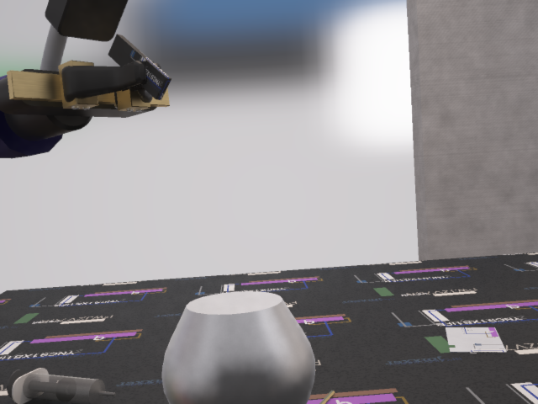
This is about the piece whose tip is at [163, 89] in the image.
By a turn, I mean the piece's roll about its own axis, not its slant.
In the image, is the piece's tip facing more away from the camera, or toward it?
toward

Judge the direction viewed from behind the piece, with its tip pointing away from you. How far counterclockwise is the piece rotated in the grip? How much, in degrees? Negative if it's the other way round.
6
